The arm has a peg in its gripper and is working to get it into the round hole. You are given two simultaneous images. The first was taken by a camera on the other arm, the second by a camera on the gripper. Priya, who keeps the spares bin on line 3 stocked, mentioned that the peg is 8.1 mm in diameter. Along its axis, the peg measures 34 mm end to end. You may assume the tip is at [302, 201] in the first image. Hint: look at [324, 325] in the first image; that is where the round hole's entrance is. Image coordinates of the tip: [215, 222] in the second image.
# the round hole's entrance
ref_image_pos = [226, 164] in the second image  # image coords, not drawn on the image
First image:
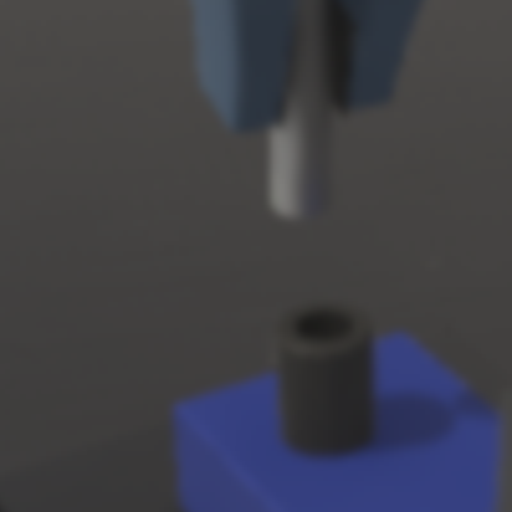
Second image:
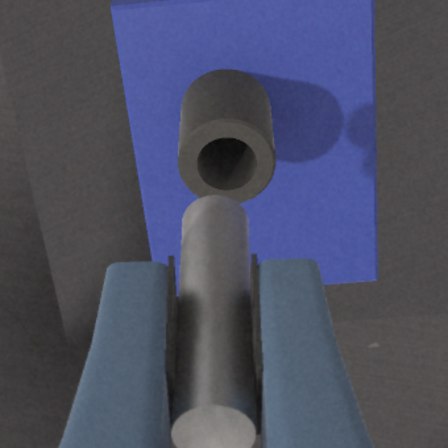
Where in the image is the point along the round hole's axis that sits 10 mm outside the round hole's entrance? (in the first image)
[321, 261]
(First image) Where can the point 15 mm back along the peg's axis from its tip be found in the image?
[301, 101]
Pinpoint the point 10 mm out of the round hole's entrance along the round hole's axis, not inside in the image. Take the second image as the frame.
[227, 201]
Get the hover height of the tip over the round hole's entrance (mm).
18
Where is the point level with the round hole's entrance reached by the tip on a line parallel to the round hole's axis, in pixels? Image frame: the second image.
[215, 151]
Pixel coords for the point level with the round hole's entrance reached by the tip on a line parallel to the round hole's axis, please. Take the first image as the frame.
[307, 321]
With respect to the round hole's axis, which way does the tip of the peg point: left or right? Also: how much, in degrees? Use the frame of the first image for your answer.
1° left
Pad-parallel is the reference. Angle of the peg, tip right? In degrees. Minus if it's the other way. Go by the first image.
1
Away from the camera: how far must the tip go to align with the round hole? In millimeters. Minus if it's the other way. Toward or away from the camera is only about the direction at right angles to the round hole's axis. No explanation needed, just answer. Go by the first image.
-1
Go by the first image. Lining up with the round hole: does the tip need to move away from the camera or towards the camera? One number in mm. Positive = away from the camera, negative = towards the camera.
-1
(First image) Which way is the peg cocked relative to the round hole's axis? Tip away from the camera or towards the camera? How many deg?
4° away
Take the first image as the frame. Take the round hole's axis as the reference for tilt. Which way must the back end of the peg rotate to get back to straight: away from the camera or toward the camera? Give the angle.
Away from the camera, 4°
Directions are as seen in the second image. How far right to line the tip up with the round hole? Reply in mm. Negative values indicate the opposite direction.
2
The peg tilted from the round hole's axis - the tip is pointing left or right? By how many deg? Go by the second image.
0°
